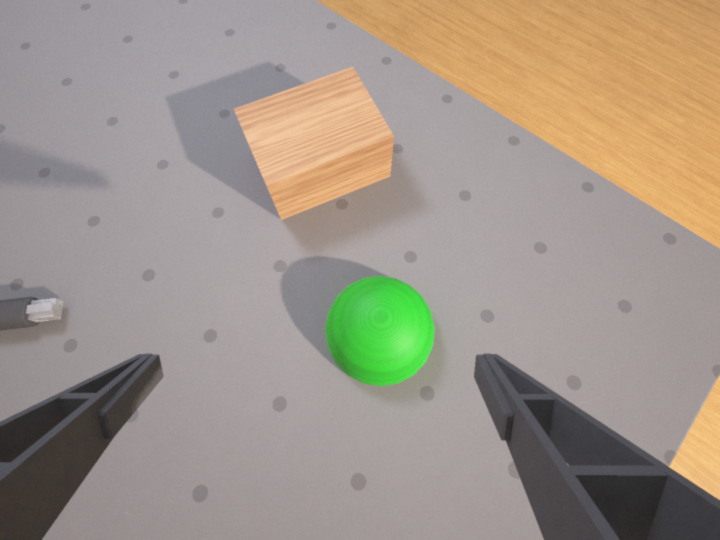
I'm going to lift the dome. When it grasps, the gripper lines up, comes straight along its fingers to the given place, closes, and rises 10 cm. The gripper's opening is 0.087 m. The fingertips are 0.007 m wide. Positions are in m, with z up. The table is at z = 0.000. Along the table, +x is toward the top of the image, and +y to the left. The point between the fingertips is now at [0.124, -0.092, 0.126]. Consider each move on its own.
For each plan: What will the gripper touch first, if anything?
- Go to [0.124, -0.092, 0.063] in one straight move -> Nothing
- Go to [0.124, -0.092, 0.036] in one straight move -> Nothing
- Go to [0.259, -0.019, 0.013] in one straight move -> The wooden block
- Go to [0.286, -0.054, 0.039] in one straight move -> The wooden block
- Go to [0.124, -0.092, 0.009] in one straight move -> Nothing
